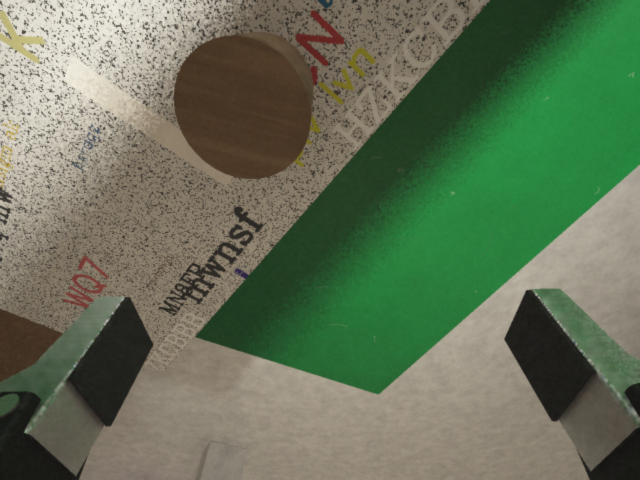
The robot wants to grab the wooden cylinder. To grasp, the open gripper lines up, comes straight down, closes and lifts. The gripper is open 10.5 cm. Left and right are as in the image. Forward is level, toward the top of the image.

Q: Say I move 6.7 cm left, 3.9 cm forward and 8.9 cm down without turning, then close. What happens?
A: A finger hits the wooden cylinder on the way in.
